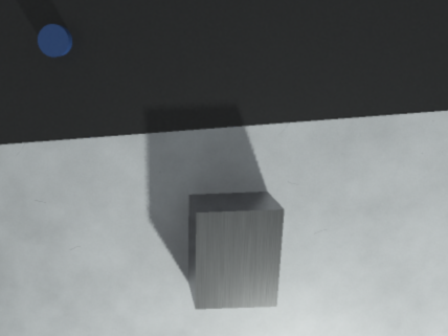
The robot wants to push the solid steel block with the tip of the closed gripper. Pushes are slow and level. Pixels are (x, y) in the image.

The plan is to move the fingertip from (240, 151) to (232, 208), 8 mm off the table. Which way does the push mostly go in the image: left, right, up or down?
down

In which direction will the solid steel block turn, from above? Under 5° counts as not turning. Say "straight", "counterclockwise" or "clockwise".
straight
